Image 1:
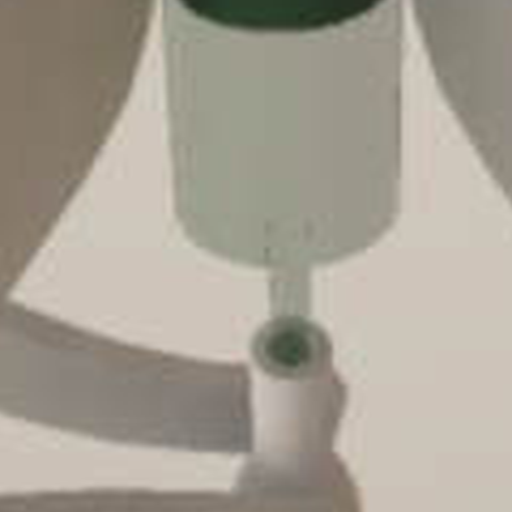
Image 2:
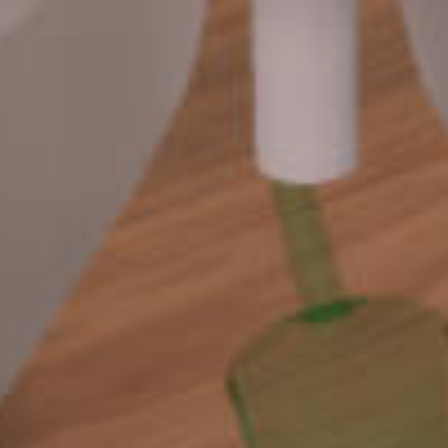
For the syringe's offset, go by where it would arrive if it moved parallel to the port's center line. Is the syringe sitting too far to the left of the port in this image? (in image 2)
Yes
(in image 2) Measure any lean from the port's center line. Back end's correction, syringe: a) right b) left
b
